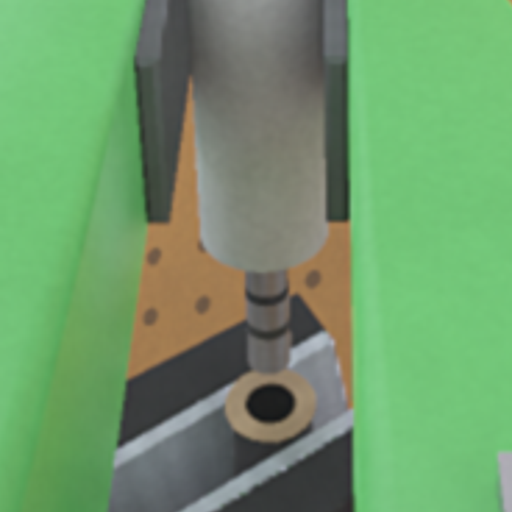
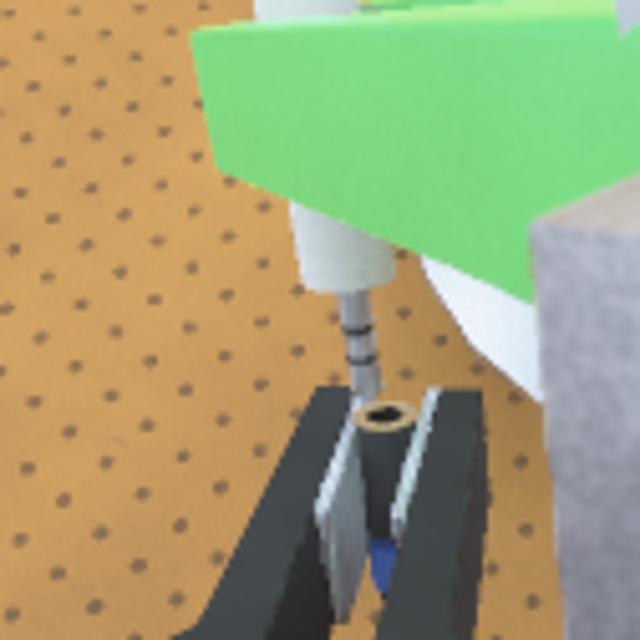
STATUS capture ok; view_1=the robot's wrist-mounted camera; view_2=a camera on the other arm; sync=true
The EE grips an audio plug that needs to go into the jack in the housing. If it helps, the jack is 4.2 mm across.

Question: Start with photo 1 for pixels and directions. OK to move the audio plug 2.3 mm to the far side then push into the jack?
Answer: Not yet. That move goes the wrong way. Tilt the audio plug's back end 5° to the near side, pivoting on its tip. Shift the audio plug 2.3 mm to the near side. Then slide it straight in.
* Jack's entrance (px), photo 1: (270, 403)
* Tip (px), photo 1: (269, 363)
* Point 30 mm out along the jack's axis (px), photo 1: (257, 119)
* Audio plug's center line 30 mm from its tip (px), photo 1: (258, 57)
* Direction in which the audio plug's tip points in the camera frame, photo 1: [0.00, 0.89, 0.45]
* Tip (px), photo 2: (368, 394)
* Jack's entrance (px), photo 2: (385, 415)
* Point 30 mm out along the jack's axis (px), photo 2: (362, 156)
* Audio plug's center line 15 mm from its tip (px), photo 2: (348, 268)
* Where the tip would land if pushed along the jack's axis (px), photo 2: (369, 410)
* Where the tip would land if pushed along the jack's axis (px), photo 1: (270, 381)

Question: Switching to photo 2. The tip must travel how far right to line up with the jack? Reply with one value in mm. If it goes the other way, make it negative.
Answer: 1.7

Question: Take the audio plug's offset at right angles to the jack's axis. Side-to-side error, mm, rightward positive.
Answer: -1.7 mm
